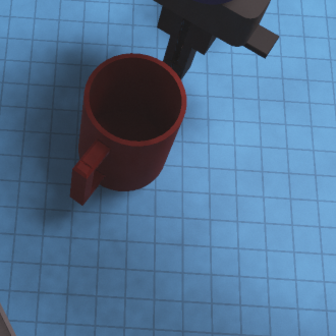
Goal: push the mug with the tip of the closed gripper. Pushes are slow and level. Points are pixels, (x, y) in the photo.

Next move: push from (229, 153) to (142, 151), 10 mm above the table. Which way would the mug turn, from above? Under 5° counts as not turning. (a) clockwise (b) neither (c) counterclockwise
b
